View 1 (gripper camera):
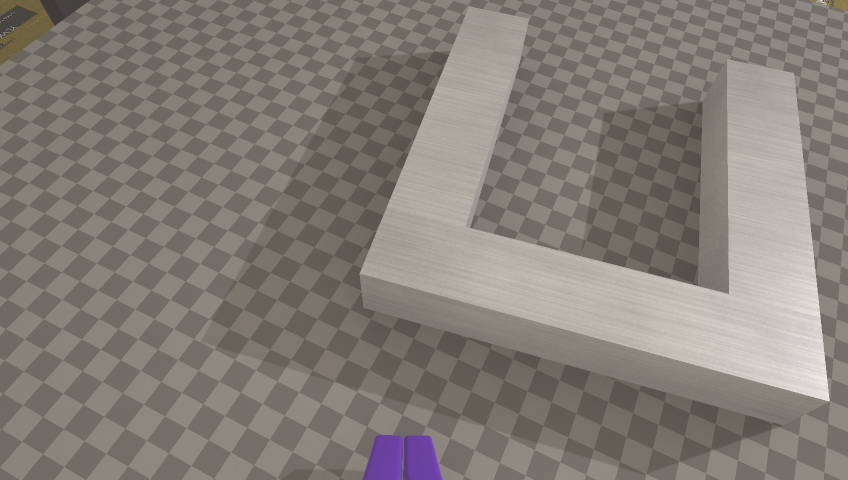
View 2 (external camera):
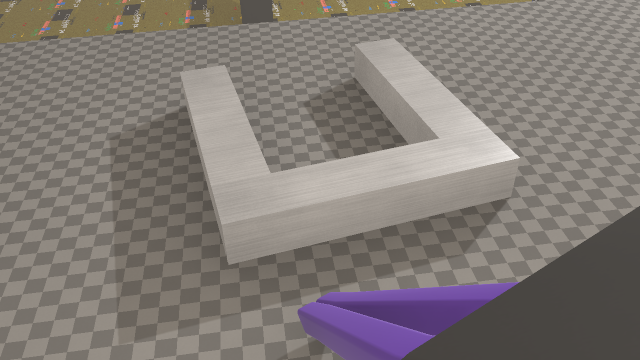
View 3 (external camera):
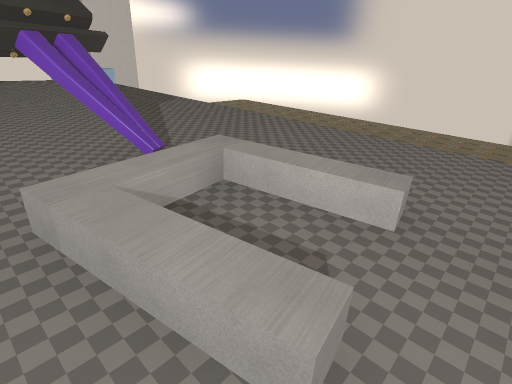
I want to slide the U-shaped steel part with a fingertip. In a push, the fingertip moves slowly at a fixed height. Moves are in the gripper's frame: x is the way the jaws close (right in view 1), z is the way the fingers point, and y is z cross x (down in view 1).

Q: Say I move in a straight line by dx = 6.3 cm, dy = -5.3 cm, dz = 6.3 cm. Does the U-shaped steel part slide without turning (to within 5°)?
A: Yes
